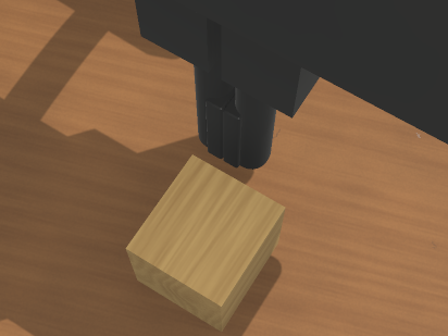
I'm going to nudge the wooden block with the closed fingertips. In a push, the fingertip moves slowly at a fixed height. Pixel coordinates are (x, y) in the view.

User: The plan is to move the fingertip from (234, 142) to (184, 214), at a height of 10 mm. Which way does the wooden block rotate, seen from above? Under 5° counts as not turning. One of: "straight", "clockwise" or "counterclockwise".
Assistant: counterclockwise
